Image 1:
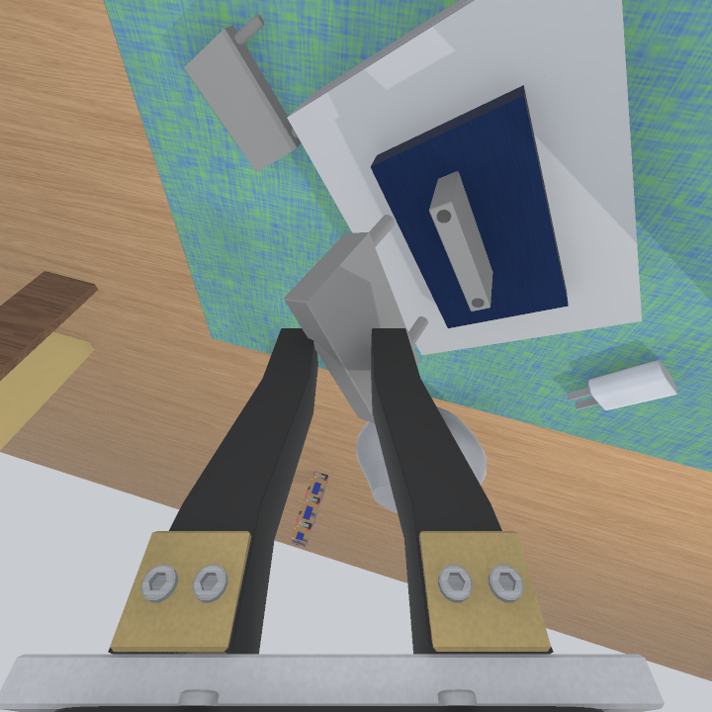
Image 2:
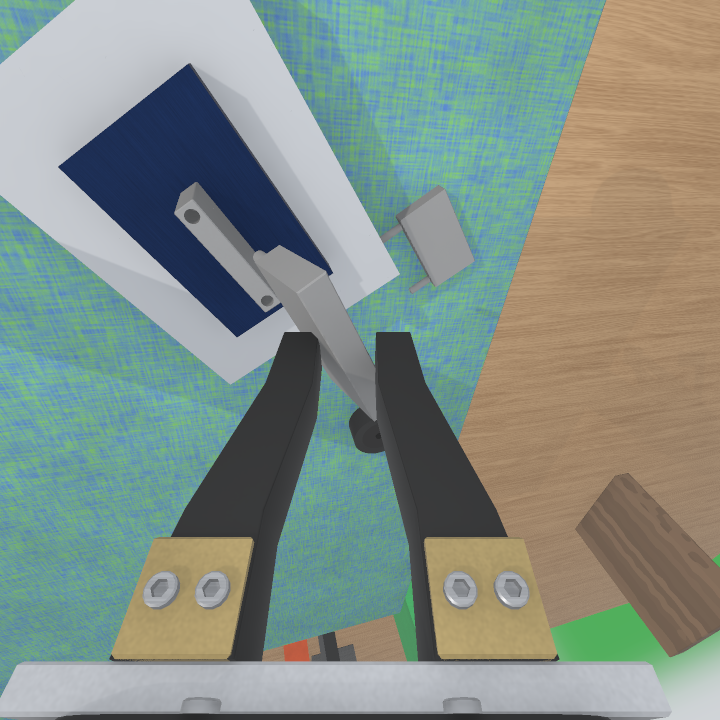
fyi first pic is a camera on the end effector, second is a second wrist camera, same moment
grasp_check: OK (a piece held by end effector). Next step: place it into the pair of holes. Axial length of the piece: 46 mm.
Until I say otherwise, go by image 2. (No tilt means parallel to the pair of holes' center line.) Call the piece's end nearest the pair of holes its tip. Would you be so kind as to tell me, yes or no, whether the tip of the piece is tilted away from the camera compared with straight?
Yes

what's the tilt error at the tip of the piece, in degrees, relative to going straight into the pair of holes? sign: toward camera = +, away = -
-7.1°

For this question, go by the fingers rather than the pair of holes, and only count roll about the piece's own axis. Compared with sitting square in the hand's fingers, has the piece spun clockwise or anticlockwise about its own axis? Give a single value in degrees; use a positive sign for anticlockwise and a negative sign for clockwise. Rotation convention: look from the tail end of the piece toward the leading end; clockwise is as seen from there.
25.4

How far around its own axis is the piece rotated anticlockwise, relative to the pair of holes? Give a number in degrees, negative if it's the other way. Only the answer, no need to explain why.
-7.2

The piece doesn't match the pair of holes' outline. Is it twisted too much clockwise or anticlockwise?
clockwise

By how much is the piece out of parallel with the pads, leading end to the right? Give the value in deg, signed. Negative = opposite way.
-31.9

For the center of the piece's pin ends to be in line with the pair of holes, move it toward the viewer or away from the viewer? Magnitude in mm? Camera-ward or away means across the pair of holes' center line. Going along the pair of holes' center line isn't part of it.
8.4 mm toward

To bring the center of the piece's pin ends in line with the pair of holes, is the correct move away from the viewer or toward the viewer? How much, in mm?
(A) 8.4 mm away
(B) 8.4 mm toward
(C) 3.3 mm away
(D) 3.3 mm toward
B

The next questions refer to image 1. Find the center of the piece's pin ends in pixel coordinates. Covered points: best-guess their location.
(408, 274)

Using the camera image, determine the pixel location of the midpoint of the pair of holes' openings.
(462, 263)

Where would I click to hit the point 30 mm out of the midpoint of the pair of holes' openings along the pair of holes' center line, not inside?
(454, 313)

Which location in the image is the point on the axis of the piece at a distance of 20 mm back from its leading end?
(380, 312)

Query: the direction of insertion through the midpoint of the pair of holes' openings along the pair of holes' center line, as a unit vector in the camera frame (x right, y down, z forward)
[0.26, -0.74, 0.62]

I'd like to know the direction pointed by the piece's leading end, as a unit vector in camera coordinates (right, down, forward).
[0.53, -0.72, 0.46]

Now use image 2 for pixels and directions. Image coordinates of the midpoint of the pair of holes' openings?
(233, 262)

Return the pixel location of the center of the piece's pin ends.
(290, 305)

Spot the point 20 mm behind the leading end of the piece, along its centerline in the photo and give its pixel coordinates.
(314, 325)

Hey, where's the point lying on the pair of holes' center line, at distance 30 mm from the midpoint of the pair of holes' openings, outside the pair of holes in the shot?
(234, 298)

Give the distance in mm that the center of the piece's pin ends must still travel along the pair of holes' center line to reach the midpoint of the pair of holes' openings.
24.2 mm

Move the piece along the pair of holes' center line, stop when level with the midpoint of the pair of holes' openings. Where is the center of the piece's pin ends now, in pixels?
(282, 277)

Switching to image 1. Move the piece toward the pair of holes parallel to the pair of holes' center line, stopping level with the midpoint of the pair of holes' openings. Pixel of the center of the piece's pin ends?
(419, 237)

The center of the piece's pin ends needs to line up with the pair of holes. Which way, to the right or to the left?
Right
